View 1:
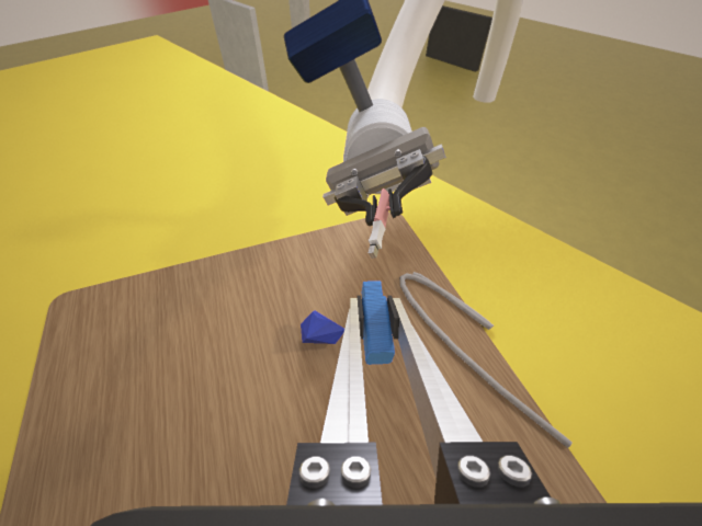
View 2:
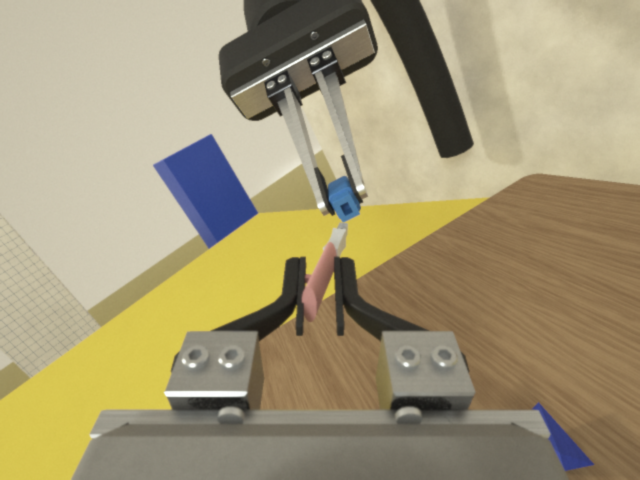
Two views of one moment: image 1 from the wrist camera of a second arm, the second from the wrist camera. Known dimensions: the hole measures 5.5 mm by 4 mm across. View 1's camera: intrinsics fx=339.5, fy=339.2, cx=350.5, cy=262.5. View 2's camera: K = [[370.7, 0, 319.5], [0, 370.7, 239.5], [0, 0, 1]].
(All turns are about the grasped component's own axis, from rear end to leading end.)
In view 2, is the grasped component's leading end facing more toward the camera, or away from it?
Away
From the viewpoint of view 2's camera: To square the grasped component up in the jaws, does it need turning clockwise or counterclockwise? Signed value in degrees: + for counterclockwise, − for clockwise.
-1.0
